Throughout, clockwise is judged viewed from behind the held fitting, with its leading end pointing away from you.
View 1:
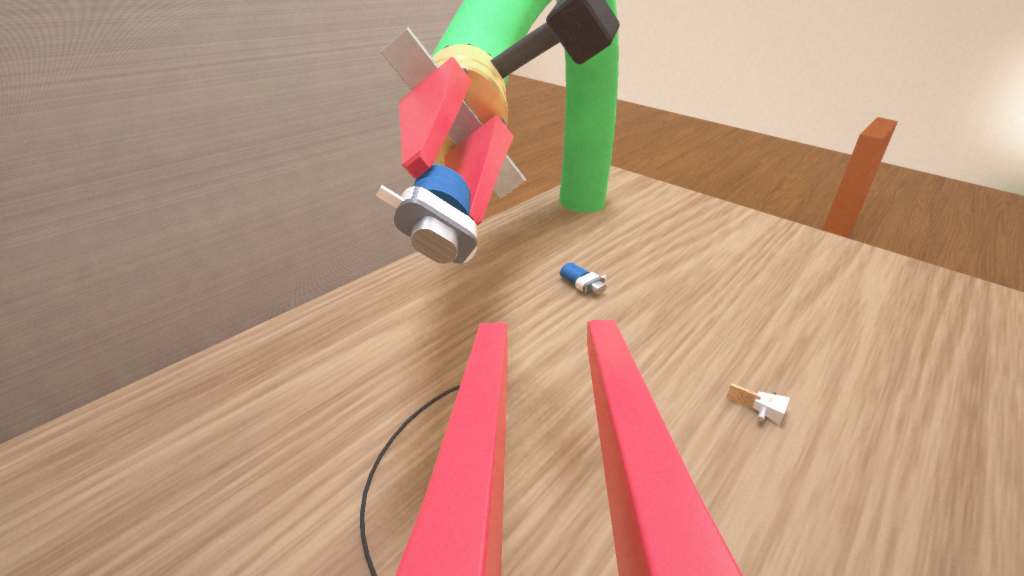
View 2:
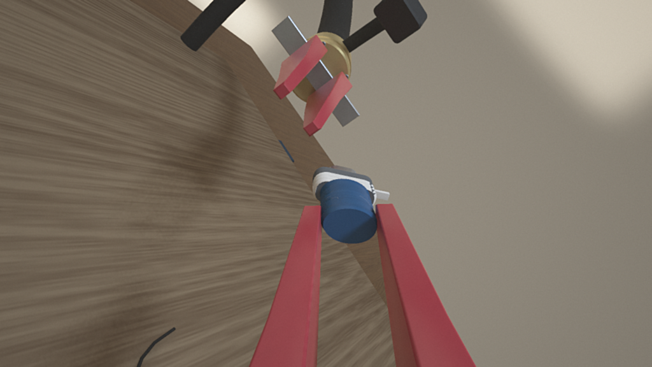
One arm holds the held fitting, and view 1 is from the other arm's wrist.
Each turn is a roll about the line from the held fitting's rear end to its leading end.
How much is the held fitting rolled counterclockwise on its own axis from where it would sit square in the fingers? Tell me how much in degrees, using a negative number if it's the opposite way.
-16
